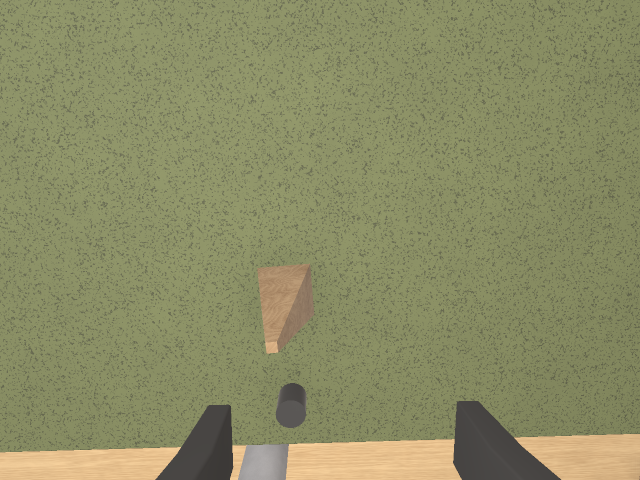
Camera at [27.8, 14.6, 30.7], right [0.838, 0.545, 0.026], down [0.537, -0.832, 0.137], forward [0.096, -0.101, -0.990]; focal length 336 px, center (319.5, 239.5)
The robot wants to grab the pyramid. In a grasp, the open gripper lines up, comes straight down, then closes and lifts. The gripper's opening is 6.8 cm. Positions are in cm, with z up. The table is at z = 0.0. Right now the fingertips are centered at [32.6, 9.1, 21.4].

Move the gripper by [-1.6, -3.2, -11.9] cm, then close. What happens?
It's held firmly, and lifts cleanly.
